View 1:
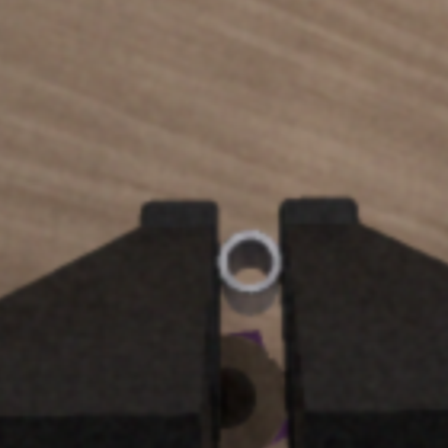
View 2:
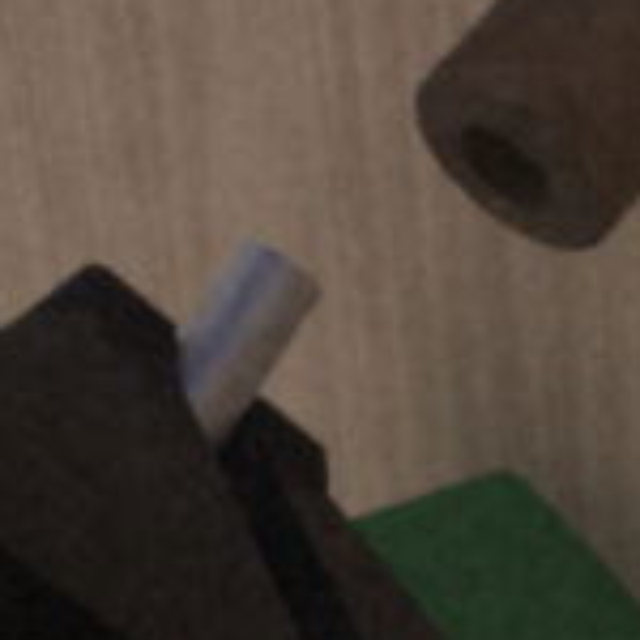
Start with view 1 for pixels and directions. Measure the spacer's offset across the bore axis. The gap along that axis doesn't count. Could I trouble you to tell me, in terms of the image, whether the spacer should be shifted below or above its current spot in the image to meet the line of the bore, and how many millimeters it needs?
Below, 11.4 mm
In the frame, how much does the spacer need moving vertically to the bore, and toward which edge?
11.4 mm, toward the bottom edge
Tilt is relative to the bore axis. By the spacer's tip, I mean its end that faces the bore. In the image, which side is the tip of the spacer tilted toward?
Right
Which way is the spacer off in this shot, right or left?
It's off to the right.
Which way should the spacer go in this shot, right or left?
It should go left.
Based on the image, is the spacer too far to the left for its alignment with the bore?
No
